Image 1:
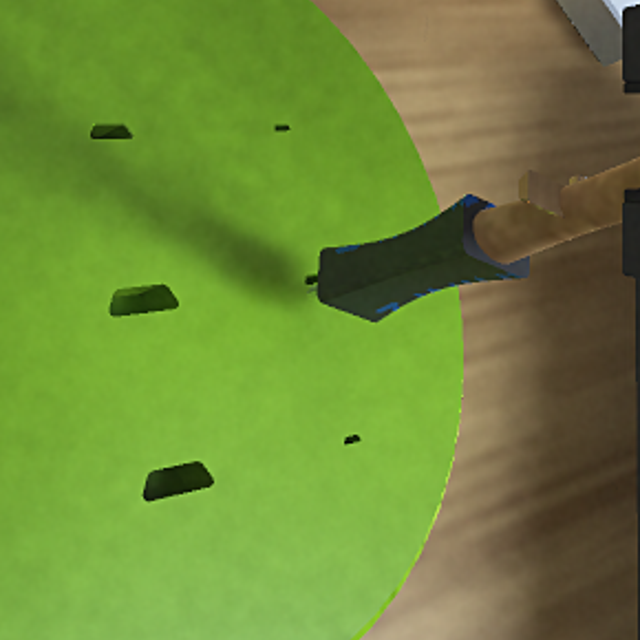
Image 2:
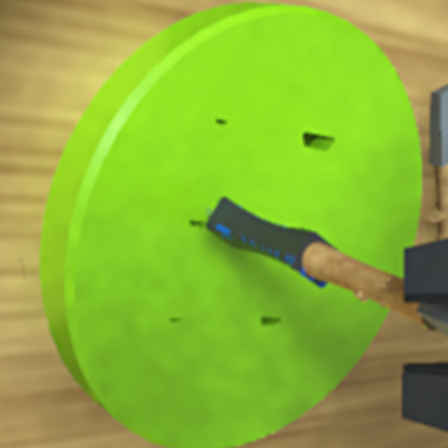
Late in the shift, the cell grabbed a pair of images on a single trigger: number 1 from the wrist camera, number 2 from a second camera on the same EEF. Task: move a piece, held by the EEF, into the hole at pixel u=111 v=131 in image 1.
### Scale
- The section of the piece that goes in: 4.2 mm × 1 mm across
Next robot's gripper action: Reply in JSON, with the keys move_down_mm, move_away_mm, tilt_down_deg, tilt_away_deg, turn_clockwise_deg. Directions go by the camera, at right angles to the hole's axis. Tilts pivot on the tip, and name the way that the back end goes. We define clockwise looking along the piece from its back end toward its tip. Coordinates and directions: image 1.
{"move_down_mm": -23.6, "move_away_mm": -15.3, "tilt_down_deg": 0, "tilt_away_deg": 0, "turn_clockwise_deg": -22}
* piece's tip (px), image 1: (321, 295)
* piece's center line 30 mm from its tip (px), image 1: (542, 220)
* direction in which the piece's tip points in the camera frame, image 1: [-0.61, 0.33, 0.72]
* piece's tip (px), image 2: (212, 215)
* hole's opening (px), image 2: (270, 321)
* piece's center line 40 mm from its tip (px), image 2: (401, 295)
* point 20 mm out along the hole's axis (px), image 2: (348, 363)
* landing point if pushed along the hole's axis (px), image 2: (206, 213)
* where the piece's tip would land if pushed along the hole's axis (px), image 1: (311, 298)
